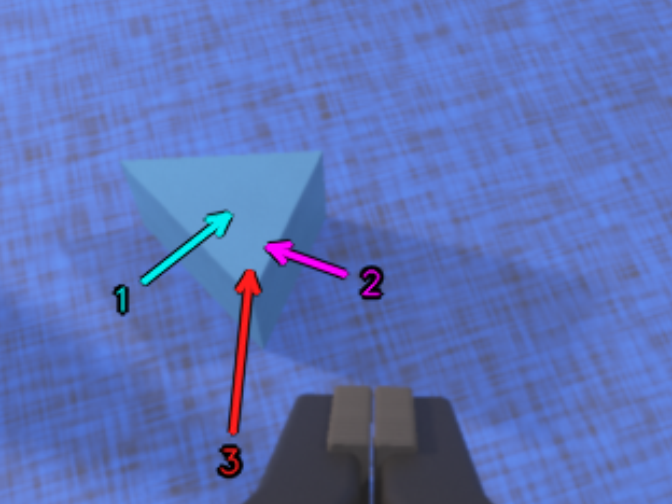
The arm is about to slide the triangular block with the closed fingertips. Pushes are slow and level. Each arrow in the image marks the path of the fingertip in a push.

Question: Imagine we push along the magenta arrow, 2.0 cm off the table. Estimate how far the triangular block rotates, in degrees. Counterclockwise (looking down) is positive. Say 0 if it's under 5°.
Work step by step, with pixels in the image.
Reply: The push goes from (344, 273) to (270, 247).
In the image, it goes mostly left.
The center of mass is at (238, 232).
The push's line passes through the center of mass.
Pushing left, through the center of mass, slides it with almost no turn.
Answer: 0
